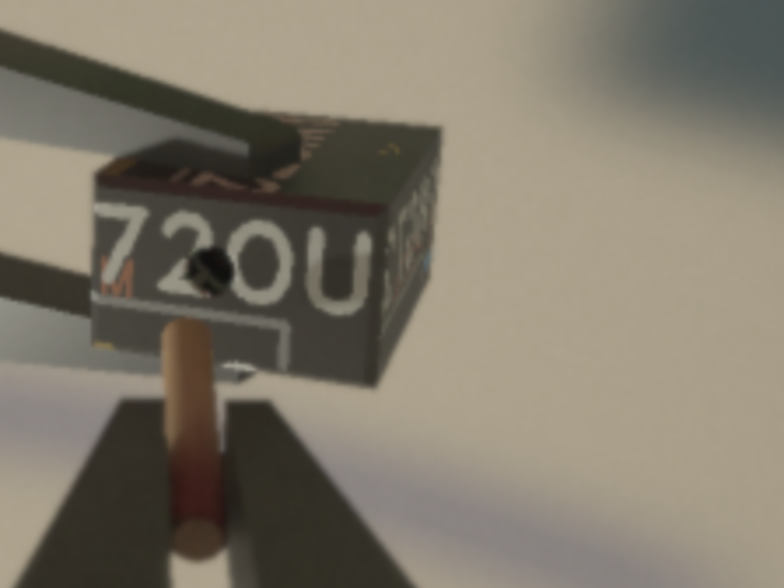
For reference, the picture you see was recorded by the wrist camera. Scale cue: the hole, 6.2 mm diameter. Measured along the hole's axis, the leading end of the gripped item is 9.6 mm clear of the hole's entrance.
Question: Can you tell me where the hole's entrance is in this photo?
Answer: x=210, y=270
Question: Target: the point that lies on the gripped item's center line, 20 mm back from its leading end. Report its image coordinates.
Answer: x=191, y=422
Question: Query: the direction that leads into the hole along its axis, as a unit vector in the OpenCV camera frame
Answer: [0.35, -0.30, 0.89]
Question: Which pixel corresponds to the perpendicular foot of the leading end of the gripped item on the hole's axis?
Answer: x=187, y=295
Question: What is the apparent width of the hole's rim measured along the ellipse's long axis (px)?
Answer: 50
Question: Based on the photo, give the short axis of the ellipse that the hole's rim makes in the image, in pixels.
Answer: 45
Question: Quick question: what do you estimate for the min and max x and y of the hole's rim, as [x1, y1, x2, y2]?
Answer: [187, 246, 234, 294]
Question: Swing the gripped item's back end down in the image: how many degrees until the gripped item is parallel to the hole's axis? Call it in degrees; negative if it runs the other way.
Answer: -6
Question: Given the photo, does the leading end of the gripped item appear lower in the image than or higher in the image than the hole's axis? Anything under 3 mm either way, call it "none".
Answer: lower
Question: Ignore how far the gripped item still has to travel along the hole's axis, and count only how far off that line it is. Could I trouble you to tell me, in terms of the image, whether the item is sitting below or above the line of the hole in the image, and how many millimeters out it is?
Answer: Below, 5 mm
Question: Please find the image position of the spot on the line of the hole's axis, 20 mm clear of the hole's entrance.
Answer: x=158, y=324
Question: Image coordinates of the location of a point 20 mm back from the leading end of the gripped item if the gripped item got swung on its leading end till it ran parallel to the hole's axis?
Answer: x=129, y=400
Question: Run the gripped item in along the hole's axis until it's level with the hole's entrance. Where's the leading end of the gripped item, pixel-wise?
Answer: x=210, y=309
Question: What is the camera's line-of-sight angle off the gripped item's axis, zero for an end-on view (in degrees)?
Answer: 27
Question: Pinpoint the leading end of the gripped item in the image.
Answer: x=187, y=336
